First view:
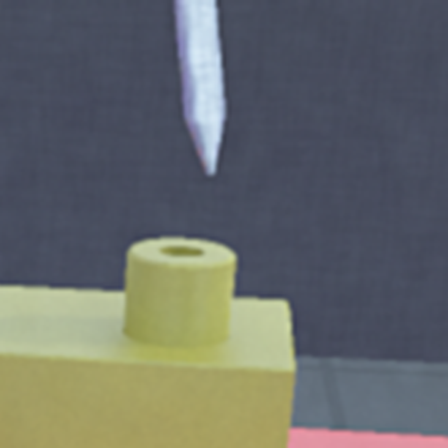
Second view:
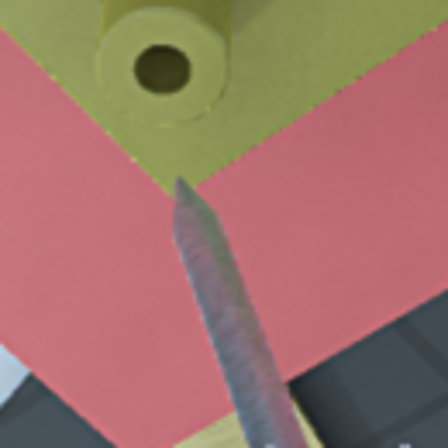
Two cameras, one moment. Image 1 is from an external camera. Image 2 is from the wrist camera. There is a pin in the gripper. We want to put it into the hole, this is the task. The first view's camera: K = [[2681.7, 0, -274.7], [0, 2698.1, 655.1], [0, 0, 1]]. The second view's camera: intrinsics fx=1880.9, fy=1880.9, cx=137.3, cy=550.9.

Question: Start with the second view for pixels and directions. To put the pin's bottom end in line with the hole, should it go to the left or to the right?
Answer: left
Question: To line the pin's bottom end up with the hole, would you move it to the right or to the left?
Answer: left
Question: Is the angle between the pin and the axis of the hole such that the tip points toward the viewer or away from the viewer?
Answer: toward
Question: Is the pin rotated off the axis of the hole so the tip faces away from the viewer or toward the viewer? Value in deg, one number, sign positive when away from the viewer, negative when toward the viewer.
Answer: -3
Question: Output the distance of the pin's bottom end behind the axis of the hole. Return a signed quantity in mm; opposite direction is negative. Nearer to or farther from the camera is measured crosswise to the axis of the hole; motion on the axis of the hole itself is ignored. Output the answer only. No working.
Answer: 6
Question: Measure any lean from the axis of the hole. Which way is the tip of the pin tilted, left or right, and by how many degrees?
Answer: Left, 16 degrees
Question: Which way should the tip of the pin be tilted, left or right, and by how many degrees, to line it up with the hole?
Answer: Right, 16 degrees
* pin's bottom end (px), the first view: (210, 174)
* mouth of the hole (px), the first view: (181, 251)
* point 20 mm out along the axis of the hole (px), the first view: (194, 81)
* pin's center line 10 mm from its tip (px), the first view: (202, 88)
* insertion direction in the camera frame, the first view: [-0.01, 0.92, 0.39]
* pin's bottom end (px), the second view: (178, 179)
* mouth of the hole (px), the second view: (162, 70)
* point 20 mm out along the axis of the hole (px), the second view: (151, 200)
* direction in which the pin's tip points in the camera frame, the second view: [-0.22, -0.75, 0.62]
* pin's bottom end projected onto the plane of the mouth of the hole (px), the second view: (182, 129)
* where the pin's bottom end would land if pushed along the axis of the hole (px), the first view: (205, 240)
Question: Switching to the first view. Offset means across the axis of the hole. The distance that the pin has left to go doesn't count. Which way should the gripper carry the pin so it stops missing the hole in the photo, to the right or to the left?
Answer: It should carry it to the left.
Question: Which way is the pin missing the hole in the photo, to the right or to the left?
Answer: It's missing it to the right.
